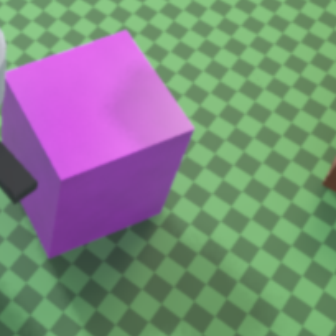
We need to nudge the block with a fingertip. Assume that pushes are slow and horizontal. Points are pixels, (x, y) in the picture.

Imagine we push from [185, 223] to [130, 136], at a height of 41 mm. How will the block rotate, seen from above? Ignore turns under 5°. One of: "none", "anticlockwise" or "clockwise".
anticlockwise

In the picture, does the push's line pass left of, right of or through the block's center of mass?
Right of it

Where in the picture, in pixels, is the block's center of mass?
[86, 147]
